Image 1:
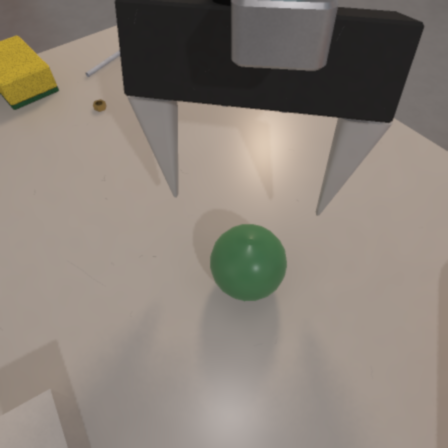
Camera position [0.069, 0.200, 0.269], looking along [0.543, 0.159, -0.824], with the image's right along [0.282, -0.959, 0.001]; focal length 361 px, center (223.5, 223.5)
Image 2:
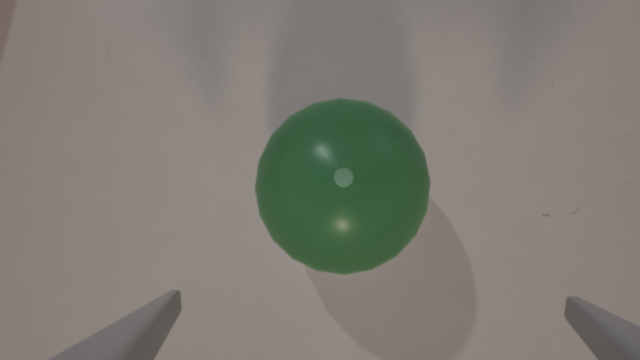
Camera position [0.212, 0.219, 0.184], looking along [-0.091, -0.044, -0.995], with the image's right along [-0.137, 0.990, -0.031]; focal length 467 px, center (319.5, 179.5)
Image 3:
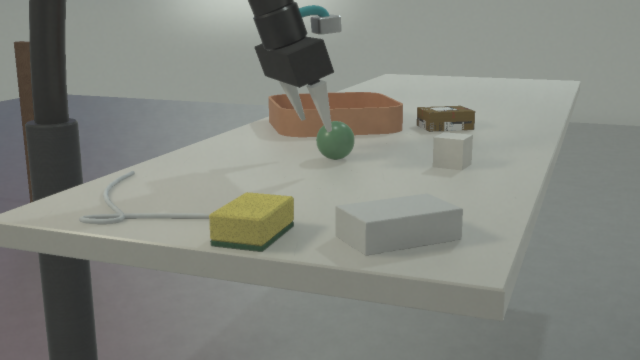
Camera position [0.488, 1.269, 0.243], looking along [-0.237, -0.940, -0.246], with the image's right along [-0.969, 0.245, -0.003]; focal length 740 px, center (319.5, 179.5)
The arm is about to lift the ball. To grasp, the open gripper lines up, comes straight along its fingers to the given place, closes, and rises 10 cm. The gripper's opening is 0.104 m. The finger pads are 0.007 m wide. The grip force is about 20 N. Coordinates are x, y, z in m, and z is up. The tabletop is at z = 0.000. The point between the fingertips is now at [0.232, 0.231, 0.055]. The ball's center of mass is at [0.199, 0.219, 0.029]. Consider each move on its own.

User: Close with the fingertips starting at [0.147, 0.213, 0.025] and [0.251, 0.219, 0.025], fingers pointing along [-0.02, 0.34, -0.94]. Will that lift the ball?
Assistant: Yes

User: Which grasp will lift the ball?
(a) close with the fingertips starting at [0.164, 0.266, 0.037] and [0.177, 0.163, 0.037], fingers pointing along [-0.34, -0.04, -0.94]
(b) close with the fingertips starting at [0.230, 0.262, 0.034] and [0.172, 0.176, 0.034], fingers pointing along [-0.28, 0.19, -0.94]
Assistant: (b)

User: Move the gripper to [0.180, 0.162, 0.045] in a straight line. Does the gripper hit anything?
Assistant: Yes

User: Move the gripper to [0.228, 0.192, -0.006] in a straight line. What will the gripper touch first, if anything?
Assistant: The table
